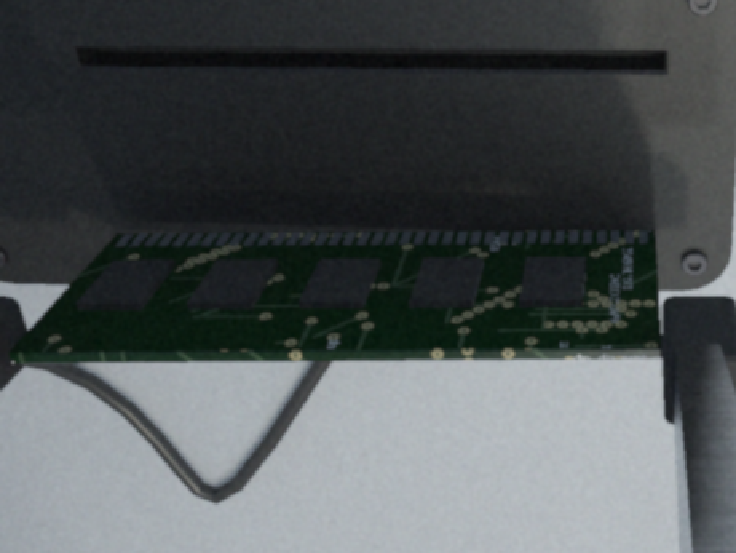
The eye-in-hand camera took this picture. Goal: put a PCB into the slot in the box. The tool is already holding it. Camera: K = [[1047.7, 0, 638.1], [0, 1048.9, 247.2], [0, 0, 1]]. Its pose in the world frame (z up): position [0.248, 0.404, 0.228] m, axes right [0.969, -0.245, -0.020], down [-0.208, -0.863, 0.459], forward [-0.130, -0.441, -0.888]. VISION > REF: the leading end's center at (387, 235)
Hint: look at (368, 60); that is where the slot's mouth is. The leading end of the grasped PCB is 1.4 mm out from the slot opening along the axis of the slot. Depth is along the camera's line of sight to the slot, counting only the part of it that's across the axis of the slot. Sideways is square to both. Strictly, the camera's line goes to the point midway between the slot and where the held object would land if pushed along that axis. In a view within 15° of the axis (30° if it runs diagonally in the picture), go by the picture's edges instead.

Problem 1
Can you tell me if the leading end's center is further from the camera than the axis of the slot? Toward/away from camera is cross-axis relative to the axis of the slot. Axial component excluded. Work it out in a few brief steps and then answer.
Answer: Leading end at (387, 235), slot at (368, 60)
Gap along the axis ≈ 1.4 mm
Pushed straight in, it lands at (389, 230)
Its miss has a component of 141.9 px further from the camera
Scale that way ≈ 6.2 px/mm
Offset = 141.9 / 6.2 = 22.9 mm
Answer: Yes
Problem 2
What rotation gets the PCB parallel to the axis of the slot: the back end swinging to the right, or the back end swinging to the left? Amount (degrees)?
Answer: 0 degrees
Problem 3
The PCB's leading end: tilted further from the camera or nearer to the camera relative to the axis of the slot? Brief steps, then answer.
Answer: If it were straight, the PCB would be seen about 34° from end-on
It's seen about 30° from end-on
Its back end leans 34 - 30 = 4° nearer to the camera, so its leading end points further from the camera
Answer: Further
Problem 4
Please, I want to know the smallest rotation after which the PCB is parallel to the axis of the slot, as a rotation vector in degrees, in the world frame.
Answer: [2, -3, 0]
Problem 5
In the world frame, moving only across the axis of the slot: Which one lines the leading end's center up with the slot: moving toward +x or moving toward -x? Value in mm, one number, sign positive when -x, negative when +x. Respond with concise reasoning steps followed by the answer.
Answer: Move to the right ≈ -13.1 mm, along [0.71, -0.71, -0.04]
Move further from the camera ≈ -22.9 mm, along [-0.71, -0.70, -0.06]
x: -13.1 × 0.71 + -22.9 × -0.71 = 7.0 mm
Answer: -7.0
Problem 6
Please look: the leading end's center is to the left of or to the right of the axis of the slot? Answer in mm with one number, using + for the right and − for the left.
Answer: +13.1
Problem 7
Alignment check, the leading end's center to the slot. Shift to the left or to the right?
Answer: Left
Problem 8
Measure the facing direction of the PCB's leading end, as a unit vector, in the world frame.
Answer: [-0.03, 0.03, -1.00]
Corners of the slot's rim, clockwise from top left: (79, 49), (658, 53), (658, 71), (84, 67)
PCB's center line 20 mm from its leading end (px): (356, 308)
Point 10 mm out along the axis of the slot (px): (349, 90)
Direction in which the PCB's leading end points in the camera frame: [-0.01, -0.48, 0.88]
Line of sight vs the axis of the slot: 26 degrees
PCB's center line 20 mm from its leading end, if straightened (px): (352, 315)
